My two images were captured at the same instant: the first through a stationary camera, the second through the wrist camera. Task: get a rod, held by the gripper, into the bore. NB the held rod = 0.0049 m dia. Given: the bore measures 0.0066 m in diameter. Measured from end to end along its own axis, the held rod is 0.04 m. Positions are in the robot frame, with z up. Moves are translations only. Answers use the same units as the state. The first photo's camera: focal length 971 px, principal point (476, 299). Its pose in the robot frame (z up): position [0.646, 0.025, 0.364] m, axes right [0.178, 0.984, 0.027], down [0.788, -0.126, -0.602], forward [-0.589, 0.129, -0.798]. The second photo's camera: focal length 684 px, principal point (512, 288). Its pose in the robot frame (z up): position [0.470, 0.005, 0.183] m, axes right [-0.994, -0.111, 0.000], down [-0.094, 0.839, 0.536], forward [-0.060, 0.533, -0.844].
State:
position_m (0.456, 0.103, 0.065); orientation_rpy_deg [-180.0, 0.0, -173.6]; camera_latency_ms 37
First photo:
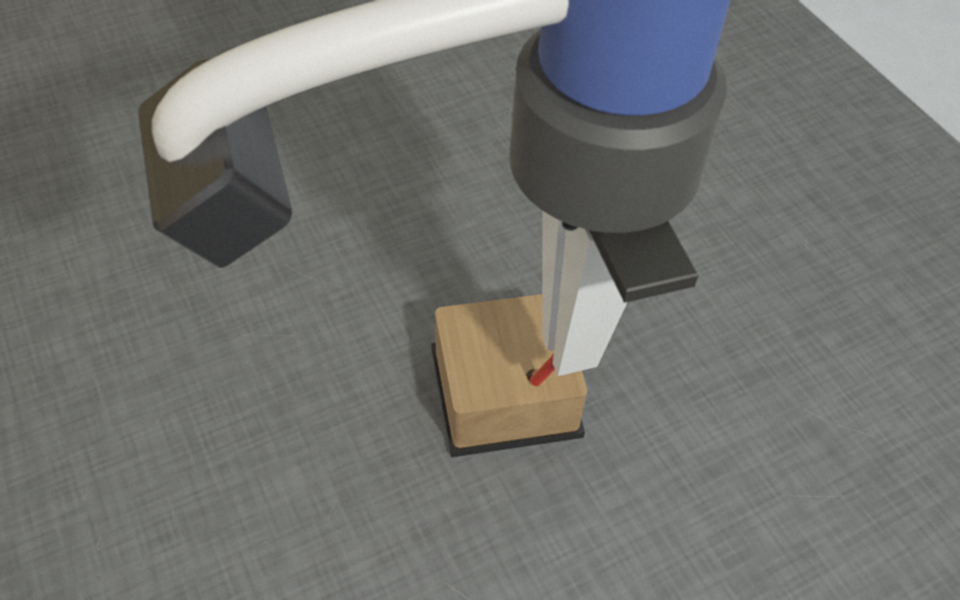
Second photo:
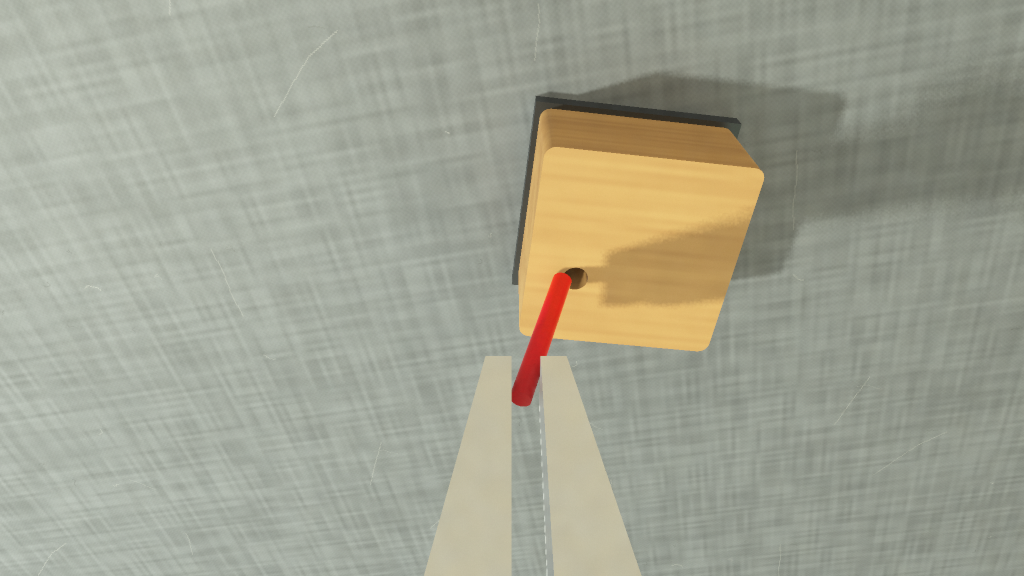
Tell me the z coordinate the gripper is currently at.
0.065

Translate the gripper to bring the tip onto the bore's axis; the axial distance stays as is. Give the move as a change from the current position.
(-0.004, 0.000, 0.000)
